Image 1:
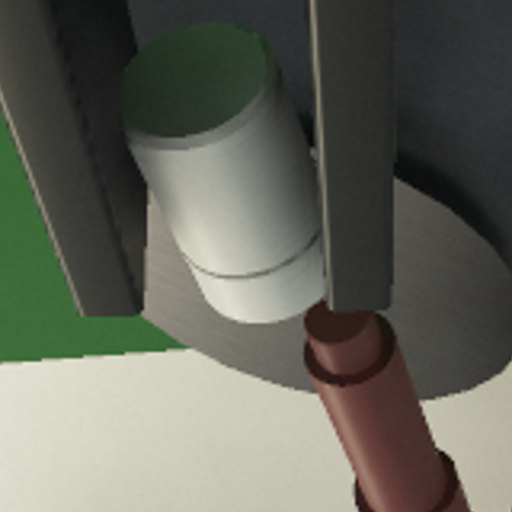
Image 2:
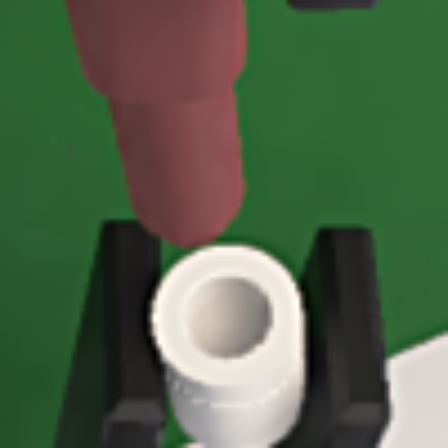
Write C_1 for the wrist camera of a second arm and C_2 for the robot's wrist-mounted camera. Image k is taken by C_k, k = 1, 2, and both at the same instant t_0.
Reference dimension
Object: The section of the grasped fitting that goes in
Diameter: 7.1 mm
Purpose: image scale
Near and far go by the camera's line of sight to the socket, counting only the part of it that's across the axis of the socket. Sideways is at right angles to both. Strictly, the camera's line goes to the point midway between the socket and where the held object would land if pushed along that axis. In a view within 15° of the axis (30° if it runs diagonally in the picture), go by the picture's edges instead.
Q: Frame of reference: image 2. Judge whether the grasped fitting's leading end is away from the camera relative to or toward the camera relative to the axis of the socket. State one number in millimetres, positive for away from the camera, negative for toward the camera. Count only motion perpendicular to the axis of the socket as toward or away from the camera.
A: 5

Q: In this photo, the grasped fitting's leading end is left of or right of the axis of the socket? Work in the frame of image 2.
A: Left
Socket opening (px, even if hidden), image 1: (271, 261)
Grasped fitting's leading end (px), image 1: (336, 316)
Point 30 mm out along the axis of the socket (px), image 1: (347, 432)
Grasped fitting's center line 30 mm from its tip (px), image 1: (397, 466)
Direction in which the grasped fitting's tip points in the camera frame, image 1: [-0.20, -0.55, -0.81]
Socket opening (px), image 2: (227, 315)
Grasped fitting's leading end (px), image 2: (190, 211)
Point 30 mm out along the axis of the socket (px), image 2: (210, 195)
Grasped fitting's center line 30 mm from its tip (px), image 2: (166, 67)
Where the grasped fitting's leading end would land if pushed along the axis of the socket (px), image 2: (199, 271)
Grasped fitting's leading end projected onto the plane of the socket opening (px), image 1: (298, 220)
